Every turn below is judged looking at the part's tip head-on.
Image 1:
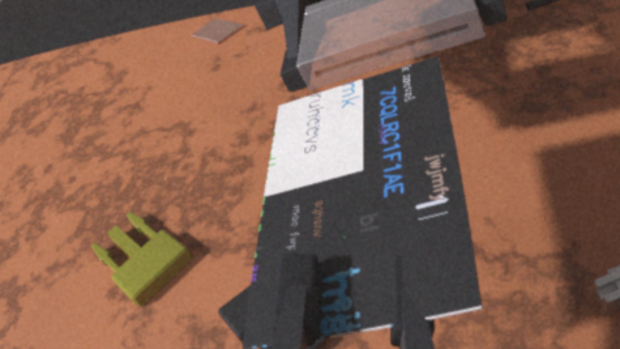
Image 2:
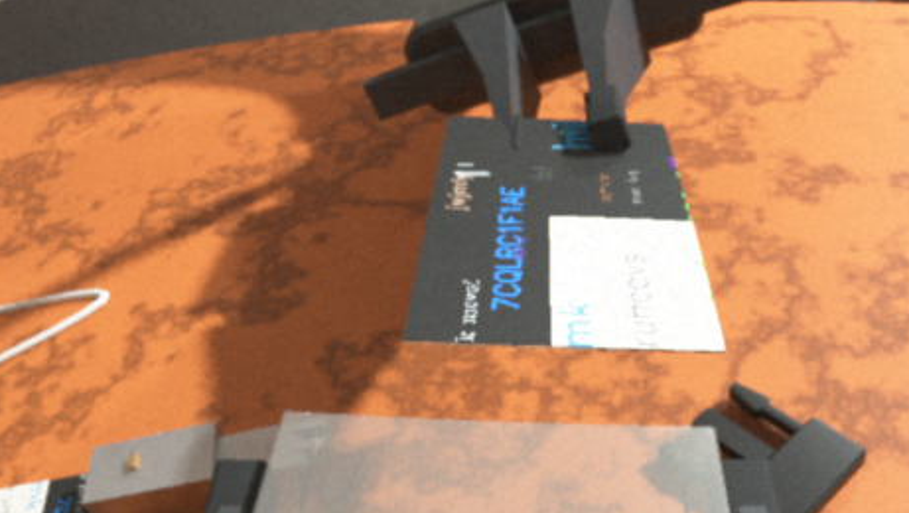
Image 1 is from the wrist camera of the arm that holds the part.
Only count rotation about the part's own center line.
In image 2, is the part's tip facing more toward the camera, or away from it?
toward
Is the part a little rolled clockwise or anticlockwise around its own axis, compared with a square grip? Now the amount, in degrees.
clockwise, 22°
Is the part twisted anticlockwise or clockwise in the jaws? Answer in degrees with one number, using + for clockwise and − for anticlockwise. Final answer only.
22
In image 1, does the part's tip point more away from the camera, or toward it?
away
